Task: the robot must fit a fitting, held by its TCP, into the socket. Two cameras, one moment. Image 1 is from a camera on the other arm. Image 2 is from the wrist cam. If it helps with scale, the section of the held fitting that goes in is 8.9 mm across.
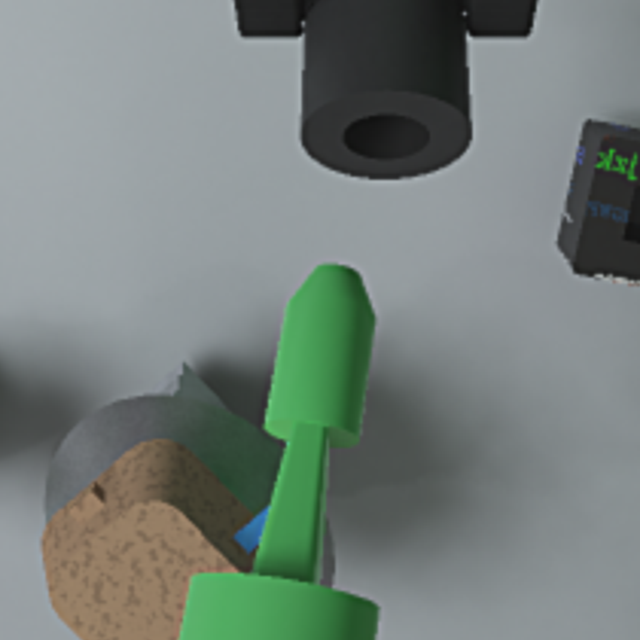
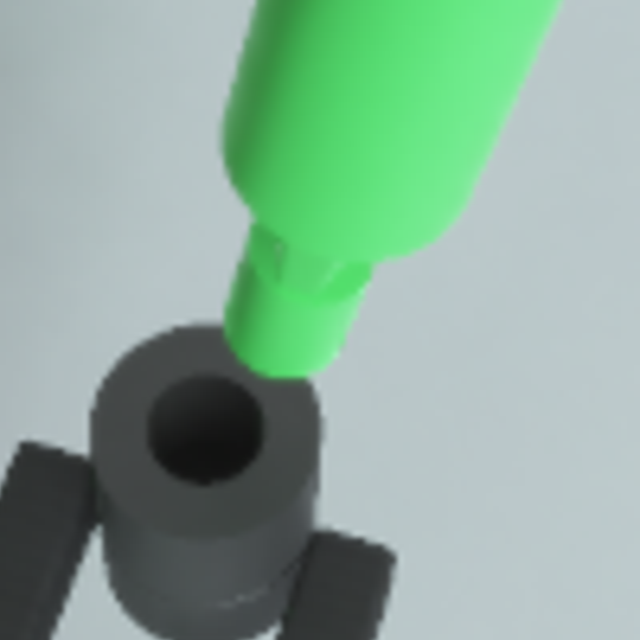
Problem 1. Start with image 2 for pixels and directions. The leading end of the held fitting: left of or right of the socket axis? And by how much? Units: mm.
Right, 5.2 mm
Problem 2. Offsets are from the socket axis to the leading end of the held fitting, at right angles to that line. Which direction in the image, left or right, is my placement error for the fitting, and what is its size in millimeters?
Right, 5.2 mm
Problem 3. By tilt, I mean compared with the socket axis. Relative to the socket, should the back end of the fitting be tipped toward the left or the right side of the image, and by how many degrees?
Toward the left side, 9 degrees
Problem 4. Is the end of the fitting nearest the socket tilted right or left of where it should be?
left
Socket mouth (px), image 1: (386,137)
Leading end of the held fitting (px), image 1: (337,273)
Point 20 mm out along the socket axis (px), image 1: (388,318)
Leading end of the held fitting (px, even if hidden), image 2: (275,346)
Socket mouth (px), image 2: (205,429)
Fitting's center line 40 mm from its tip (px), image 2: (382,60)
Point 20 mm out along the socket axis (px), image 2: (202,315)
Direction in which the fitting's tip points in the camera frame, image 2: [-0.21, 0.54, 0.82]
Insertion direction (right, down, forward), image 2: [-0.07, 0.54, 0.84]
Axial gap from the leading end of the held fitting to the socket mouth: 14.5 mm
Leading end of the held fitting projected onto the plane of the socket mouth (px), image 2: (273,427)
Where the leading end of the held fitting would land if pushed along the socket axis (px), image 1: (339,146)
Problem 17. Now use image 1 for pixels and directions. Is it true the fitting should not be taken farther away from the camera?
Yes
